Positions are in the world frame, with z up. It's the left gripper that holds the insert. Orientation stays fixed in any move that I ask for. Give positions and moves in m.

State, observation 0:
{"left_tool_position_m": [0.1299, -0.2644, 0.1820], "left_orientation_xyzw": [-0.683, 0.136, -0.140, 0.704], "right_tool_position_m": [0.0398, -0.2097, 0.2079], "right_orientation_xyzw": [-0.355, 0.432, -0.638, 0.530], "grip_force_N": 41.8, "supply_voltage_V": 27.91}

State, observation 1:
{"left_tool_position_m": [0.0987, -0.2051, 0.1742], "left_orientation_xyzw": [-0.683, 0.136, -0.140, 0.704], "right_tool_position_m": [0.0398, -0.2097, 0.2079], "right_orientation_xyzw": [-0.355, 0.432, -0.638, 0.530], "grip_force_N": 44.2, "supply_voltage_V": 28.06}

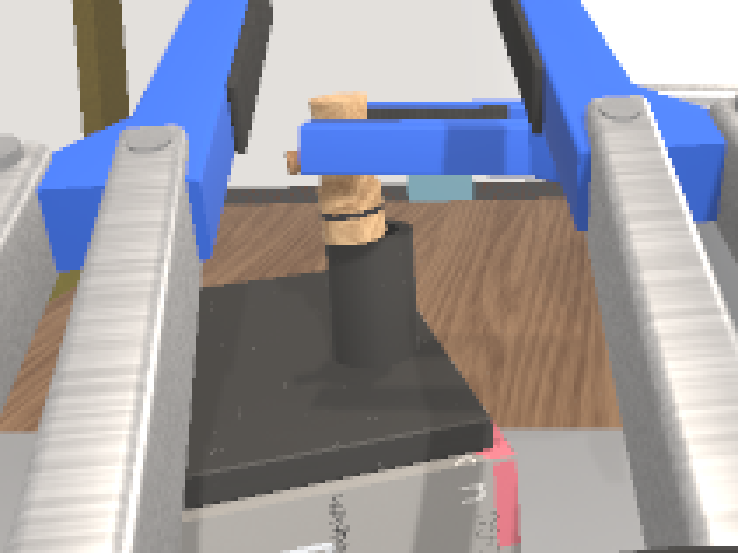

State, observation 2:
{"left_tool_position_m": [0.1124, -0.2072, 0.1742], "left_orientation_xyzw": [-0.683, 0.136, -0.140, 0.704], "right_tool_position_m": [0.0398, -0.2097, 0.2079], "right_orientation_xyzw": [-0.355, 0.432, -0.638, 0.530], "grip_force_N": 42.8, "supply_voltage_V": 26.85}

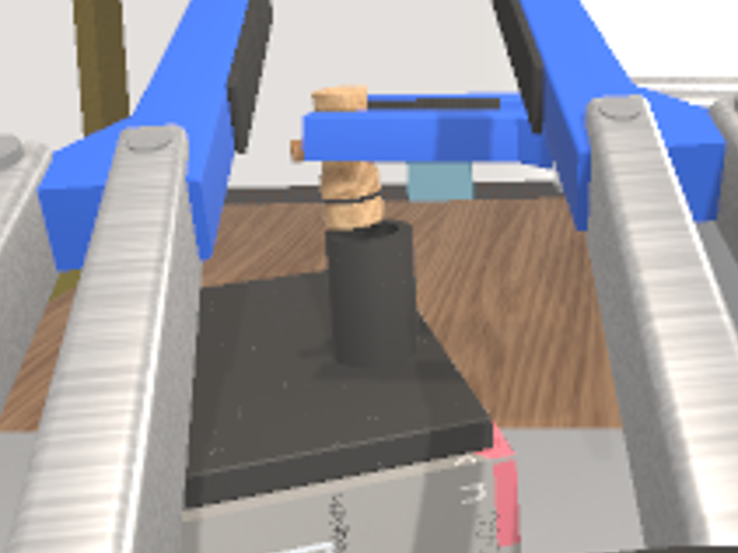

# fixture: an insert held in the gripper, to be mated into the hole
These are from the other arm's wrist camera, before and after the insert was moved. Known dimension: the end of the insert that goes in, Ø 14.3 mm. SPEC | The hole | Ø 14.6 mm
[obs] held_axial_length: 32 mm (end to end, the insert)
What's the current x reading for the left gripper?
0.1124 m
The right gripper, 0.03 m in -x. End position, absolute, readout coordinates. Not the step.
[0.0098, -0.2097, 0.2079]
